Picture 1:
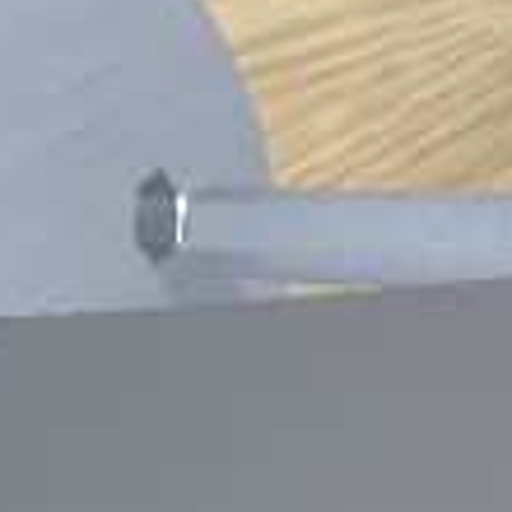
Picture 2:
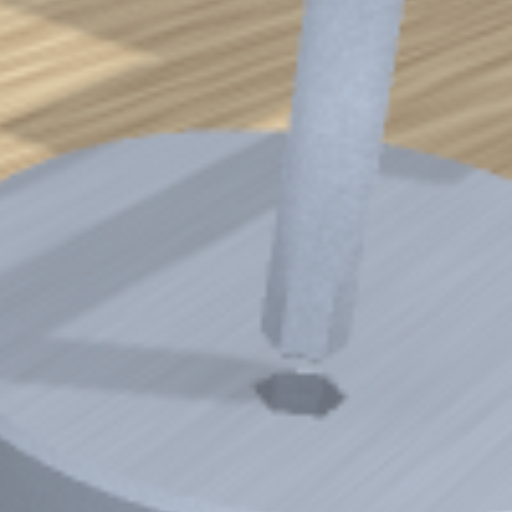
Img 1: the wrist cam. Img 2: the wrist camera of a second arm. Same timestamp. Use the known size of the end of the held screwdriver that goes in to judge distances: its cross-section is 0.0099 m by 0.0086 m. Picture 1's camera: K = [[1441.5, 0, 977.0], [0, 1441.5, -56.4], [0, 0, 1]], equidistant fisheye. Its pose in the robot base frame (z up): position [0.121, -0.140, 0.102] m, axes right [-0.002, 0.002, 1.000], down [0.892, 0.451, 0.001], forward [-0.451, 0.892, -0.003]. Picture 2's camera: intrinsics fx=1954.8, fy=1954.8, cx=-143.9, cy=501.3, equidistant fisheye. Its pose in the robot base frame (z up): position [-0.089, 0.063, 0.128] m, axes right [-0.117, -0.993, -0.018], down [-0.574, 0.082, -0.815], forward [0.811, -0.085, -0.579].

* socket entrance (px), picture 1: (159, 216)
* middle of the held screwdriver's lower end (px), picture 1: (200, 230)
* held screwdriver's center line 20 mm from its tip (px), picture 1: (361, 238)
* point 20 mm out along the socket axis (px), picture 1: (317, 228)
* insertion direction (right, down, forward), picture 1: [-1.00, 0.00, 0.00]
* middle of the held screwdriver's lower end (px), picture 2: (303, 341)
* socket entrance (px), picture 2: (299, 390)
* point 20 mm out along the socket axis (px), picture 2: (318, 232)
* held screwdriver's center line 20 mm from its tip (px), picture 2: (328, 180)
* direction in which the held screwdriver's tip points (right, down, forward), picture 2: [-0.02, 0.81, 0.58]
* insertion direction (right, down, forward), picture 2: [0.02, 0.81, 0.58]
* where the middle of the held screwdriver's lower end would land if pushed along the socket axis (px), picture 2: (298, 385)
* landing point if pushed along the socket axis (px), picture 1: (157, 226)
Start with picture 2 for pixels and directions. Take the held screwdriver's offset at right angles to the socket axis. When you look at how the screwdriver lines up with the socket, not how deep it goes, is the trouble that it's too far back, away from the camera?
Yes
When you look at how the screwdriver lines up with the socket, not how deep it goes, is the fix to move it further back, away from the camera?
No
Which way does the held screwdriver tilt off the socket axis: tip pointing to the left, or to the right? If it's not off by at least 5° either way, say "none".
none
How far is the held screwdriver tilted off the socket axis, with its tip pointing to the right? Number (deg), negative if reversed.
-2.1
